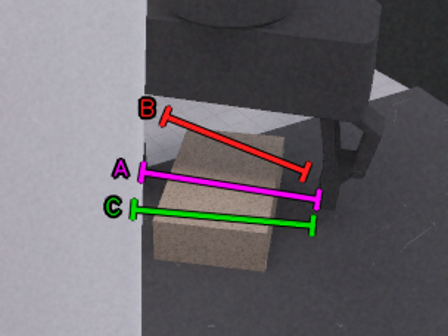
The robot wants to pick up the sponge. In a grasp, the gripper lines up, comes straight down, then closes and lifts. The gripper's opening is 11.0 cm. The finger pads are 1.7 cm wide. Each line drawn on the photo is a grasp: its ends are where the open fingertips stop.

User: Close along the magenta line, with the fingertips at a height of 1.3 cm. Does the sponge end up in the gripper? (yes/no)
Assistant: yes
